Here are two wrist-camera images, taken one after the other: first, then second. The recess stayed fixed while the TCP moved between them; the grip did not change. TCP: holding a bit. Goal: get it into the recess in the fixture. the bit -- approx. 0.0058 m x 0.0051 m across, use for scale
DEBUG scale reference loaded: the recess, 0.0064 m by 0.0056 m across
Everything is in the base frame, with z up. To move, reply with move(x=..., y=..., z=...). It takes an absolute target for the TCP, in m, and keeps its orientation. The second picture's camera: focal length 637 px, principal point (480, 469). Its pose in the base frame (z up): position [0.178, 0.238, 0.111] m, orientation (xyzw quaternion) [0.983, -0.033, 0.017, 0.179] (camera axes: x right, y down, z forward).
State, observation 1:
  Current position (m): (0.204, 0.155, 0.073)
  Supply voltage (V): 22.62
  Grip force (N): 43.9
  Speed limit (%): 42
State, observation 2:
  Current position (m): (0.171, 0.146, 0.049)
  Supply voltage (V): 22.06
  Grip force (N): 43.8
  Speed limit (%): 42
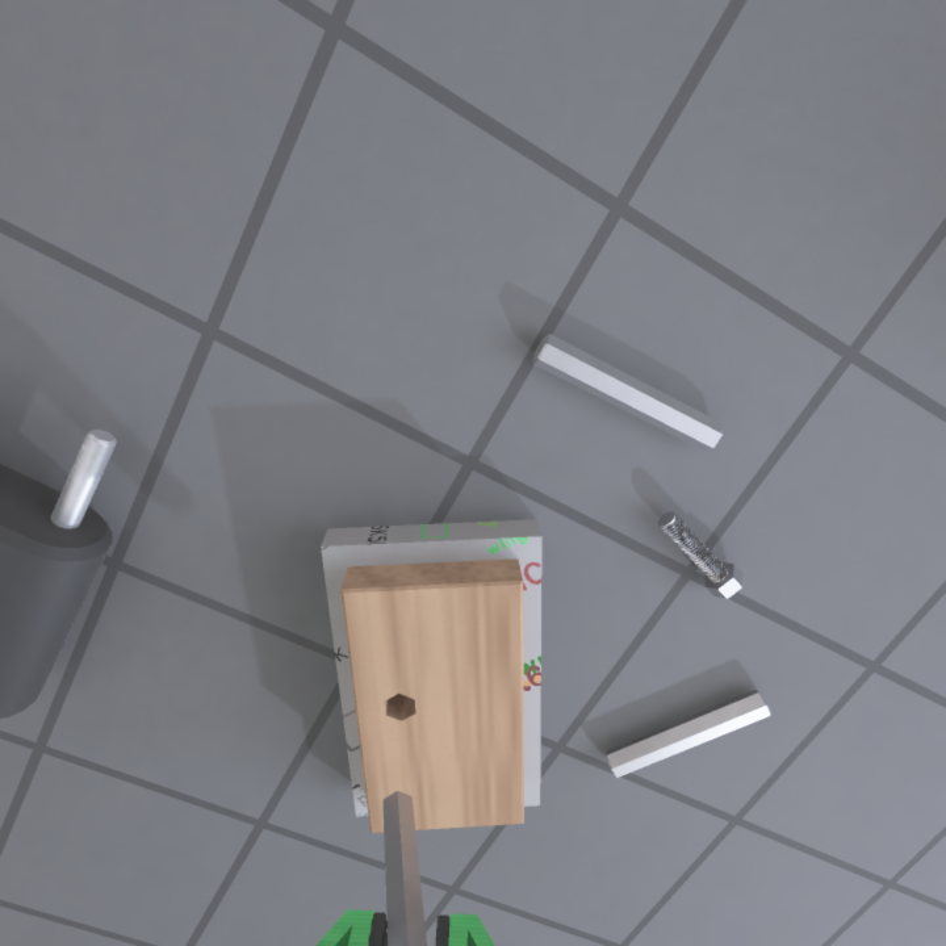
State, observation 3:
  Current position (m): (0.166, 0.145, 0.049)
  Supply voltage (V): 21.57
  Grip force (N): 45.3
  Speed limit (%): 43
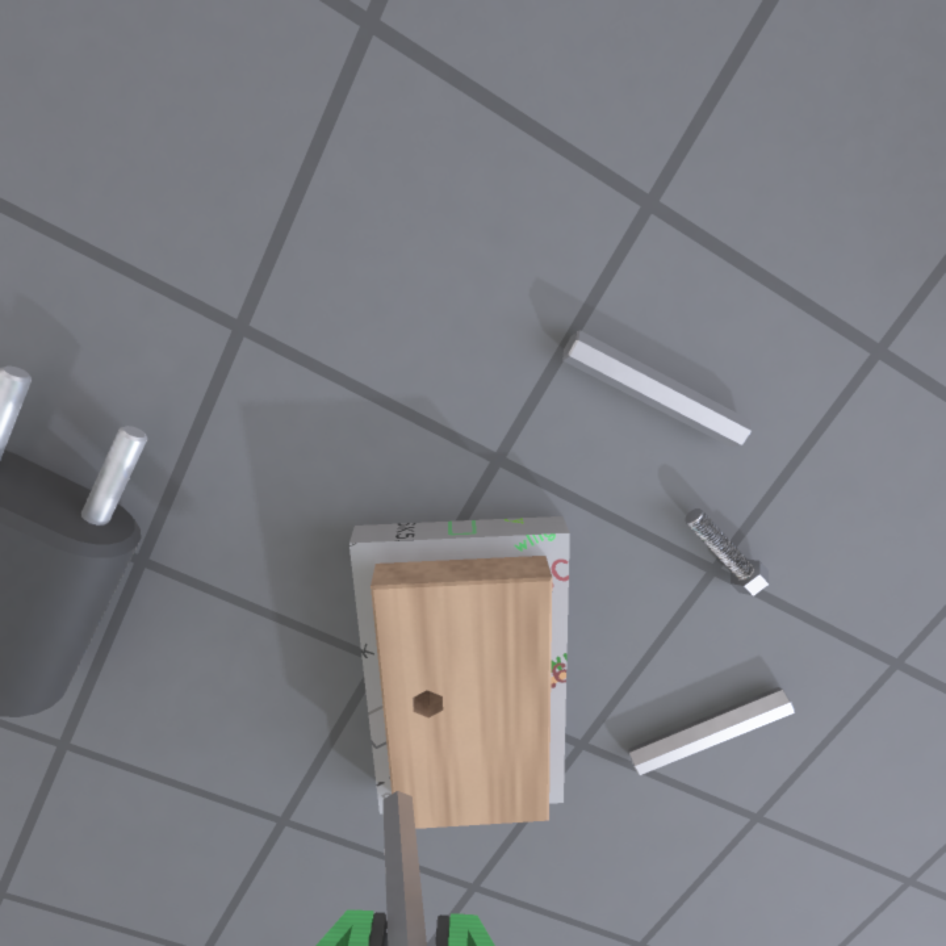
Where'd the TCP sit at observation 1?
(0.204, 0.155, 0.073)
